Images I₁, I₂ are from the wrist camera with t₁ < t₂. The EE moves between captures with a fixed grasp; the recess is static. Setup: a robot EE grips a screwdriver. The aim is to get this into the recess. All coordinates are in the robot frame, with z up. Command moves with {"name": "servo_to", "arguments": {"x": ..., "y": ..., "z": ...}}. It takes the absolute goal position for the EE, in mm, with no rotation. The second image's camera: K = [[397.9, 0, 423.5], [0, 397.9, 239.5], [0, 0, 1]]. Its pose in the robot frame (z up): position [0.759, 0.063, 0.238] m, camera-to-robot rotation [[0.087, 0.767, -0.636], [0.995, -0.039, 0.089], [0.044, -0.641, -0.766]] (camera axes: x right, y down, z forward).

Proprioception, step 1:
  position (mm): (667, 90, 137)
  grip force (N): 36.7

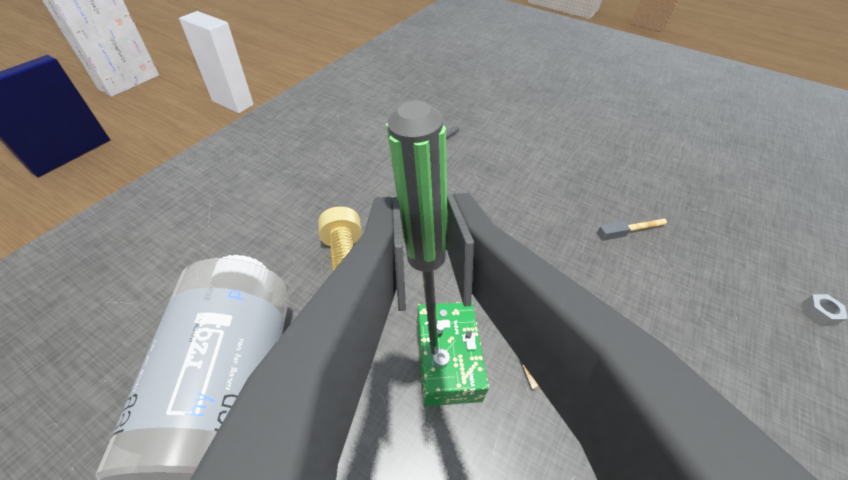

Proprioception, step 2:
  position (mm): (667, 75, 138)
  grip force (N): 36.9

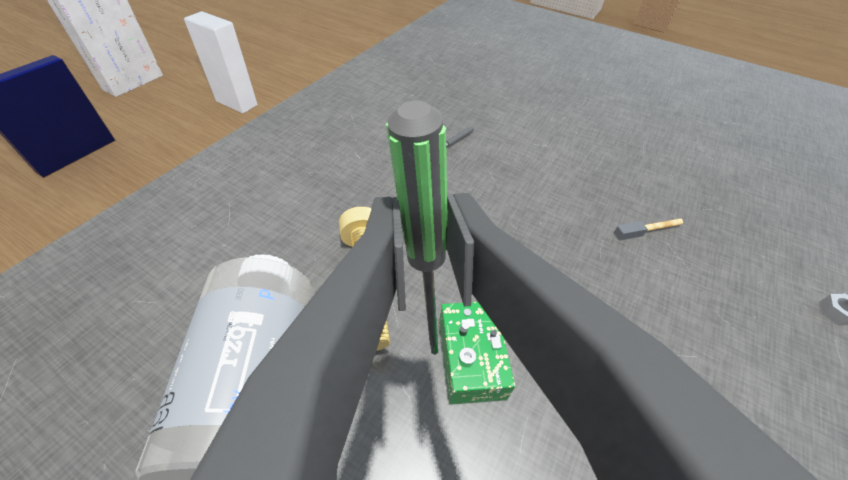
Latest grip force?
36.9 N
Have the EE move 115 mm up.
{"name": "servo_to", "arguments": {"x": 667, "y": 75, "z": 253}}
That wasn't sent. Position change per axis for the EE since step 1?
(0, -15, 1)
